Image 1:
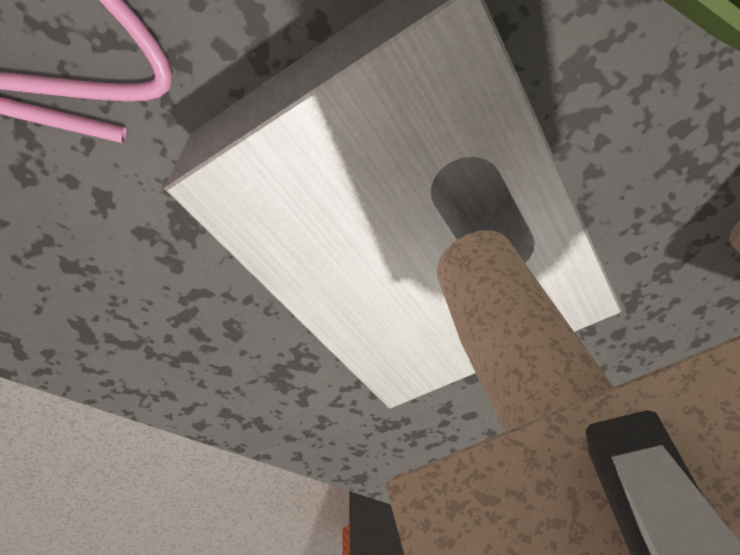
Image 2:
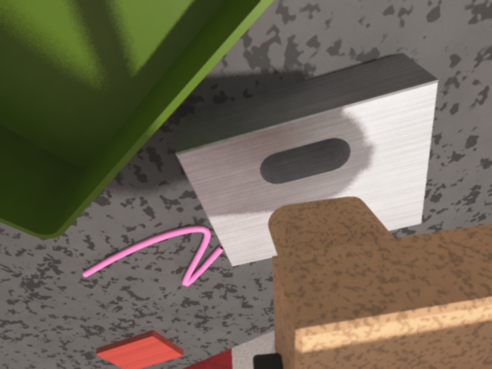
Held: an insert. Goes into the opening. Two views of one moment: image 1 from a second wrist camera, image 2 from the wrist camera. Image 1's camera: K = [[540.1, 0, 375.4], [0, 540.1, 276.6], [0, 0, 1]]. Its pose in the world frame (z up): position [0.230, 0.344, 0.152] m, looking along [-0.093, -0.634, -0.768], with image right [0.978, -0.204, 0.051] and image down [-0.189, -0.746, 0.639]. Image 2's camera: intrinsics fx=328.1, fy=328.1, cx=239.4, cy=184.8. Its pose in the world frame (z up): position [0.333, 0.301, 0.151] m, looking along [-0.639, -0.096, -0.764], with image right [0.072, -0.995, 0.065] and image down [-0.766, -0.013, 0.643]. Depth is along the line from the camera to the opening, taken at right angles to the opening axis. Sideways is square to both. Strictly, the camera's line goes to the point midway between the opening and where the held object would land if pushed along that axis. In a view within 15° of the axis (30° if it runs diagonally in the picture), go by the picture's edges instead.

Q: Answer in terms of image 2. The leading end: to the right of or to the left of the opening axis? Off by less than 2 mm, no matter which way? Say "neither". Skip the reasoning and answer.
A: left

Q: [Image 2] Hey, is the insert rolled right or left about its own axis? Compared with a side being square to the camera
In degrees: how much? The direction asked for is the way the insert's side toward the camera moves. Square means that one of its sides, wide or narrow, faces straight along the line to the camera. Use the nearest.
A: 26 deg right

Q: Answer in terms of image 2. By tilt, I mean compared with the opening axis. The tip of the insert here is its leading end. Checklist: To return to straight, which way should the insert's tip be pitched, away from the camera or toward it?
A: The tip should be pitched 8° toward the camera.

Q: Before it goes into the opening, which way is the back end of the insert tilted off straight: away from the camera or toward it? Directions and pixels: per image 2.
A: The back end is tilted 8° toward the camera.

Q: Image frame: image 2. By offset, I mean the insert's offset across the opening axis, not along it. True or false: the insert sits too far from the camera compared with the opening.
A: True

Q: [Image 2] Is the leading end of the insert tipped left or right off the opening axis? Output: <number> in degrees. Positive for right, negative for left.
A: -7

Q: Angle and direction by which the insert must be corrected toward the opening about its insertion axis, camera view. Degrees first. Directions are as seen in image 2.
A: 13° counterclockwise

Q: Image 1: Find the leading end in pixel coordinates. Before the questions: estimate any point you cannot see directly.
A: (484,298)

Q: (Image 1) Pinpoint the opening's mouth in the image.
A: (484,220)

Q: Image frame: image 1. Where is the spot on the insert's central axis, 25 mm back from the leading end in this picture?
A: (533,383)

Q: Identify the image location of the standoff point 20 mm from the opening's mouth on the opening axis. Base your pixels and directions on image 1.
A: (502,267)

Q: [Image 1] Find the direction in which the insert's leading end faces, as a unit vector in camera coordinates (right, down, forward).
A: [-0.24, -0.63, 0.74]

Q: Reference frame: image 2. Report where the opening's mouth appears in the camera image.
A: (304,162)

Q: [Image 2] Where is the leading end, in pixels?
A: (317,218)

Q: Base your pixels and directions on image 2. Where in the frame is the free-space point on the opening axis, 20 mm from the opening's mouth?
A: (315,190)

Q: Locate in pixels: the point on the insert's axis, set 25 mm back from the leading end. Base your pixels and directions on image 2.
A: (342,261)

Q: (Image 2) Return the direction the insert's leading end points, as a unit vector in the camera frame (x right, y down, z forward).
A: [-0.13, -0.49, 0.86]

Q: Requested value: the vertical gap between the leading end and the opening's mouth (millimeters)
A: 29.4

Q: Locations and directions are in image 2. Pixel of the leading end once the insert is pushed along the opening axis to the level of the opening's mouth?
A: (302,172)

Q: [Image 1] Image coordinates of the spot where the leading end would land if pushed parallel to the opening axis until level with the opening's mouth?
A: (462,225)
